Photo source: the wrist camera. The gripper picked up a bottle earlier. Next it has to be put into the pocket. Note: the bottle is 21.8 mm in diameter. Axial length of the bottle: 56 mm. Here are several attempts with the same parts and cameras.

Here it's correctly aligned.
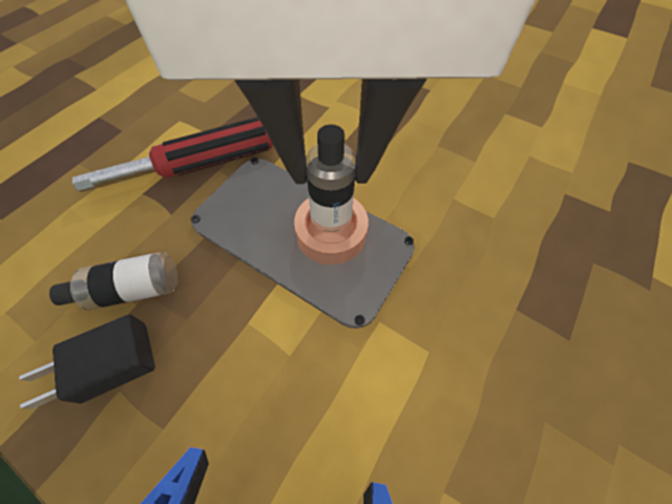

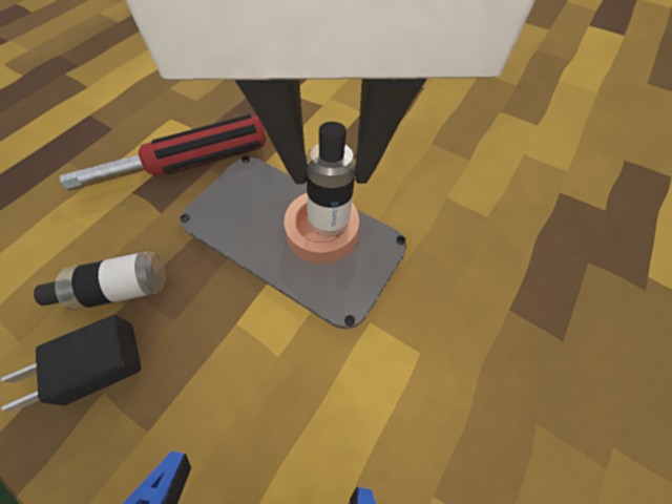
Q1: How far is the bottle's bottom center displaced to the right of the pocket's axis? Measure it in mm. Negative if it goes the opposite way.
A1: 3.6

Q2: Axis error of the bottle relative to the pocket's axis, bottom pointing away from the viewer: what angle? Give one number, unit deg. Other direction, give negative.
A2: -7

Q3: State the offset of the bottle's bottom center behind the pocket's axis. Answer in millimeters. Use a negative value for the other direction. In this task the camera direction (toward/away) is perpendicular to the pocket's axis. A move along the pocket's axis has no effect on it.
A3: -3.0

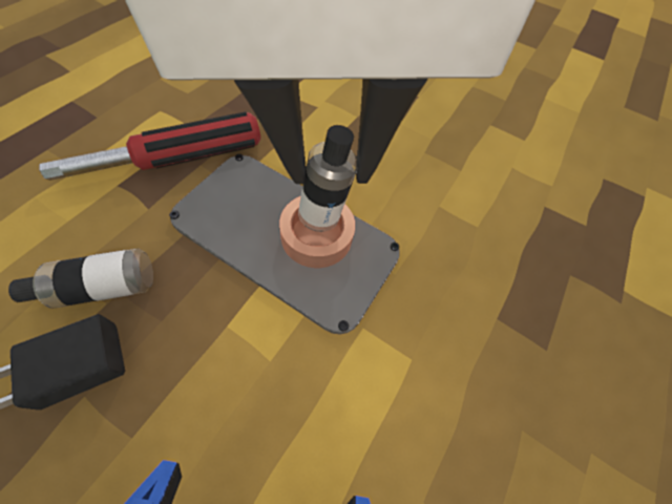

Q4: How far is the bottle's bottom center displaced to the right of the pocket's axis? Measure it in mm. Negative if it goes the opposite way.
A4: 0.0

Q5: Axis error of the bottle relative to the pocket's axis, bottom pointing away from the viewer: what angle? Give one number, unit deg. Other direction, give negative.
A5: 0

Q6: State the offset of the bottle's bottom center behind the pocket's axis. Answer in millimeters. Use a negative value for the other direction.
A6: 3.3

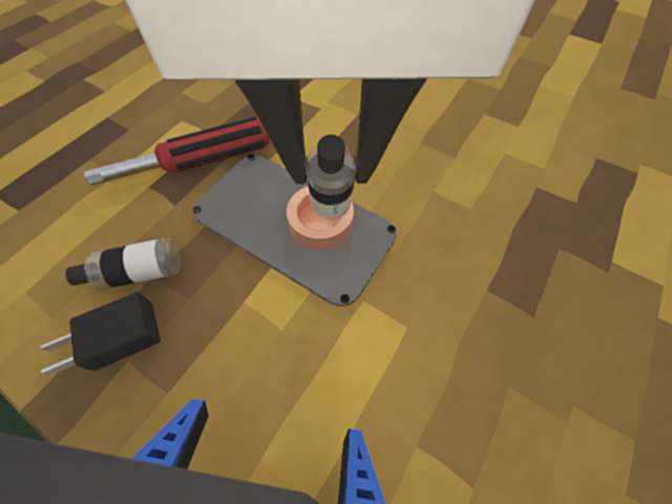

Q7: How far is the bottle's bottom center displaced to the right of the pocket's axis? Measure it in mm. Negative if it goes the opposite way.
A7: 6.3

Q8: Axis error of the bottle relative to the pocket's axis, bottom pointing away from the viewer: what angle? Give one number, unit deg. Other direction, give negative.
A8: 16

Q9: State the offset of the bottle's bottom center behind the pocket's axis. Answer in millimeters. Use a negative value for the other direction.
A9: -7.6

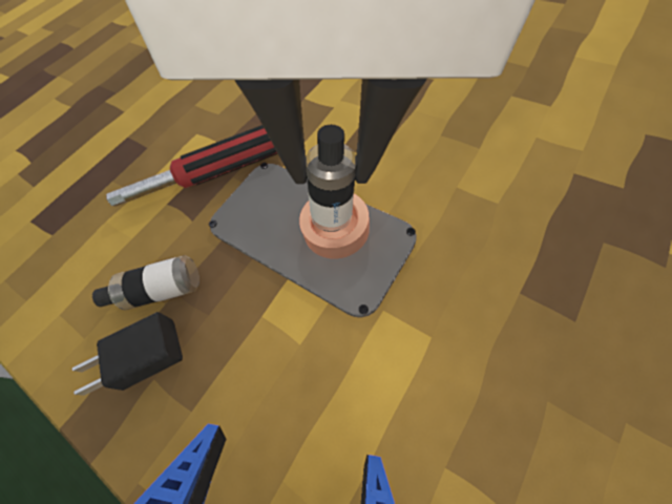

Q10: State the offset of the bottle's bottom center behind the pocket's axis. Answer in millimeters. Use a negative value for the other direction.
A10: -7.6

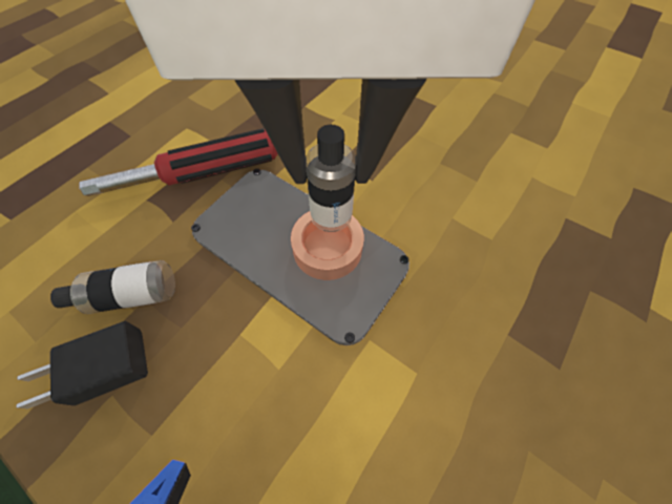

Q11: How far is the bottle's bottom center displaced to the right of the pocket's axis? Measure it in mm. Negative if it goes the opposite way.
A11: 2.3

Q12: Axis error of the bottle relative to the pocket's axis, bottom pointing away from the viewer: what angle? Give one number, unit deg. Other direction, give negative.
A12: 0

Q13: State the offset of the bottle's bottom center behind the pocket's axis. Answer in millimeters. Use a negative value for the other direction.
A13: 6.5

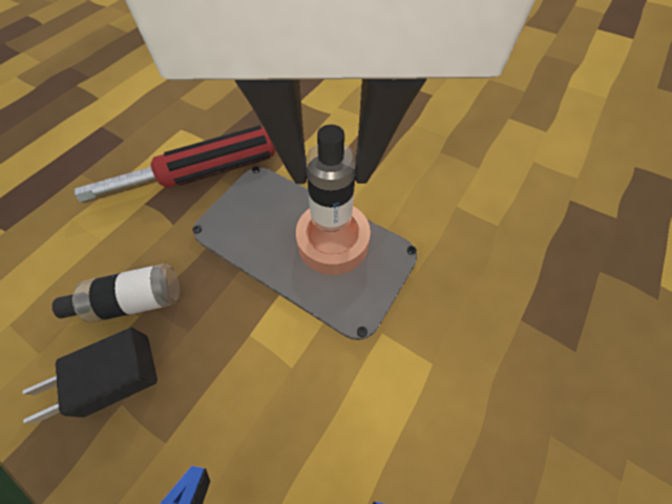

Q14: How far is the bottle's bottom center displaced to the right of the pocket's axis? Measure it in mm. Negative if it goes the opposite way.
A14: -0.7

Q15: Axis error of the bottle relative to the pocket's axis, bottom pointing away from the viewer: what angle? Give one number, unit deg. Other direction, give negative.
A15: 0

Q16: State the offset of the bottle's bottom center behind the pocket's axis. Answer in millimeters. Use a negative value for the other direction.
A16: 5.5

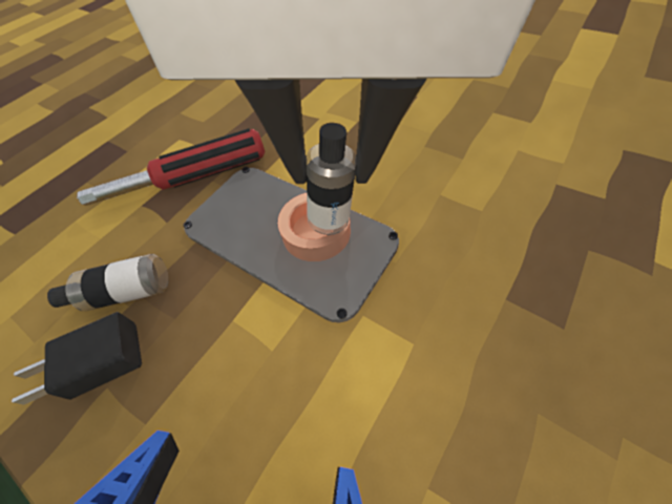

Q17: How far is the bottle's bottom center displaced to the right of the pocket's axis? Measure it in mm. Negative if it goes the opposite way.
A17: 7.5

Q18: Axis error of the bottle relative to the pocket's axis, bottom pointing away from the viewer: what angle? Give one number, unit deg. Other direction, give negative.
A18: 1

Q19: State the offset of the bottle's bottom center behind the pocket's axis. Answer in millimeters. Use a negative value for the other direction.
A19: -7.3
